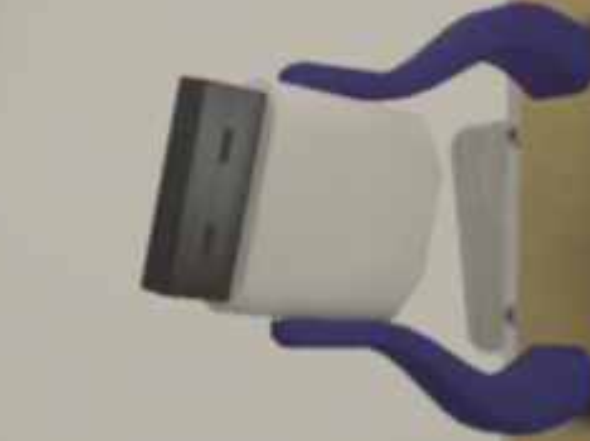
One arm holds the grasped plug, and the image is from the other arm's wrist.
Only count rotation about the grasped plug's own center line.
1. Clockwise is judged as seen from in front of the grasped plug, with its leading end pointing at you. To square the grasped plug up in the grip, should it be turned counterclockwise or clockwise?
Counterclockwise

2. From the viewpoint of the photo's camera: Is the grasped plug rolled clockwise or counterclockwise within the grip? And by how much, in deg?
10° clockwise
